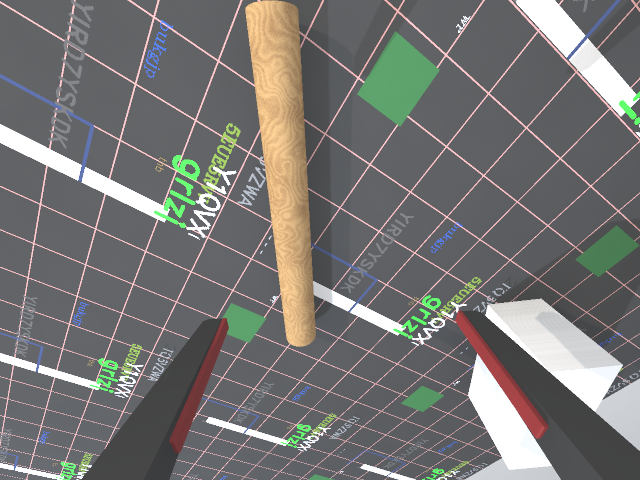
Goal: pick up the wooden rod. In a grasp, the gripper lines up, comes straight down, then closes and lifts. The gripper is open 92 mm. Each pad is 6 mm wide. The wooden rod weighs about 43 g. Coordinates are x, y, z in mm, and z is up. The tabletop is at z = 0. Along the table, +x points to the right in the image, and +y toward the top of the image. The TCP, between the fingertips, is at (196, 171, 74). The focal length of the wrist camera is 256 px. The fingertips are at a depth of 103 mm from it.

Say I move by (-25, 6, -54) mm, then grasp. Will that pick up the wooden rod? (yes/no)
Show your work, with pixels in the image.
Open fingertips: (210, 246) and (369, 242)
Their height above the table: 20 mm
Way in: clear.
The fingers overlap it by 2 mm from their tips.
They meet a corner or a slope.
That's too steep for friction to hold.
Answer: no

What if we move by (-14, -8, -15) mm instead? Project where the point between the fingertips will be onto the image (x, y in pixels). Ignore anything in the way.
(309, 310)

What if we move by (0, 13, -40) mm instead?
(335, 244)

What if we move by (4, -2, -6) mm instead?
(350, 312)

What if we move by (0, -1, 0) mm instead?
(342, 320)
